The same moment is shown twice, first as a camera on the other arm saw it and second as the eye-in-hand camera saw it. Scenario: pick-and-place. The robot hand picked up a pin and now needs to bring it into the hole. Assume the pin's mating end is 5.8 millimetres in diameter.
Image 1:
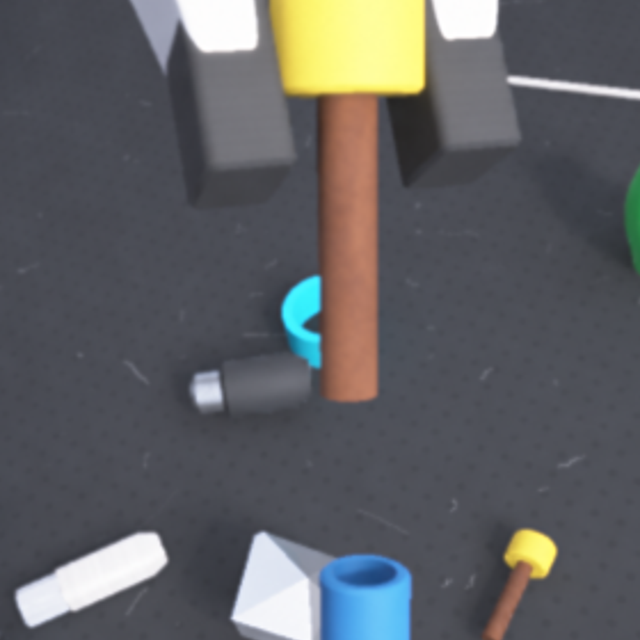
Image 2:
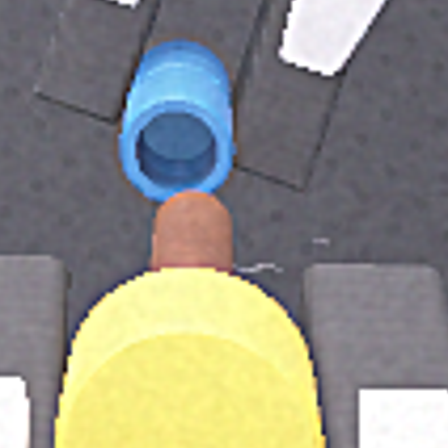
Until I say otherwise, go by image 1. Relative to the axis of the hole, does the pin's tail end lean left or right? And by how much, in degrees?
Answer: 0 degrees
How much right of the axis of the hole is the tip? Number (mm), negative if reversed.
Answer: -1.6
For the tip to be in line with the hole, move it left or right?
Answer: Right
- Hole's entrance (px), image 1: x=364, y=572
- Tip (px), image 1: x=348, y=393
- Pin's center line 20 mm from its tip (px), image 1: x=347, y=193
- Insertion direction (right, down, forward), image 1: [0.02, 0.97, 0.23]
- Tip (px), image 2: x=193, y=228
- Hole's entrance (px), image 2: x=176, y=151
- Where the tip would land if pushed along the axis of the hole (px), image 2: x=194, y=157
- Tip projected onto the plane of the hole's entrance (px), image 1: x=349, y=572
